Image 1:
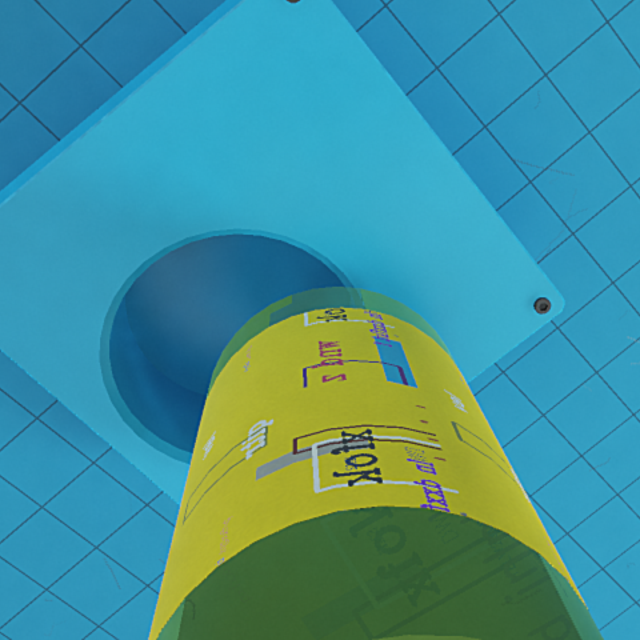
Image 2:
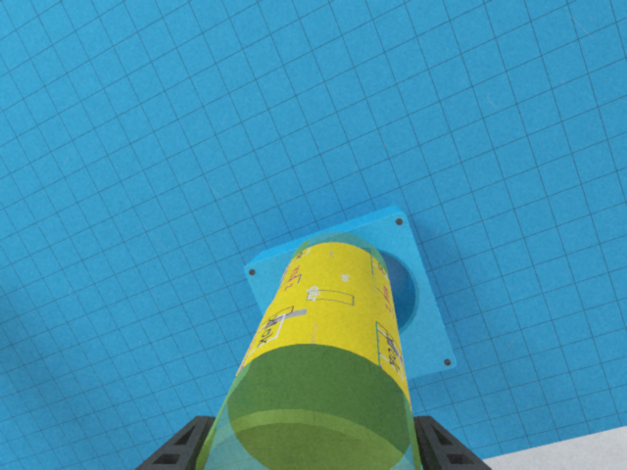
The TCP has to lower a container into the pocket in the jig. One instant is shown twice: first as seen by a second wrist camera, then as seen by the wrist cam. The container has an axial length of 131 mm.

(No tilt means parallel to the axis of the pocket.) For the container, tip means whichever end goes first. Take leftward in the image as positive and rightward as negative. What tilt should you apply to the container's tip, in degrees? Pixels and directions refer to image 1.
2°
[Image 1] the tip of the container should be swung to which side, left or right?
left
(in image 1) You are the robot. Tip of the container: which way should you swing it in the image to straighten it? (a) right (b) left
b
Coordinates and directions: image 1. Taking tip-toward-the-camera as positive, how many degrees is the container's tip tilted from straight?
-8 degrees
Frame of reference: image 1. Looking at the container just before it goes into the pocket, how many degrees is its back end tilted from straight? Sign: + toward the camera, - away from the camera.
+8°
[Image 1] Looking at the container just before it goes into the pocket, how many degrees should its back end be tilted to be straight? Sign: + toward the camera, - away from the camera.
-8°
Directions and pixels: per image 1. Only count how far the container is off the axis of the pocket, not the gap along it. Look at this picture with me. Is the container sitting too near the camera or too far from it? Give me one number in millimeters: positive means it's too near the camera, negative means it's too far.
-11.0 mm
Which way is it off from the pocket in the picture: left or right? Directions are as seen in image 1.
Right
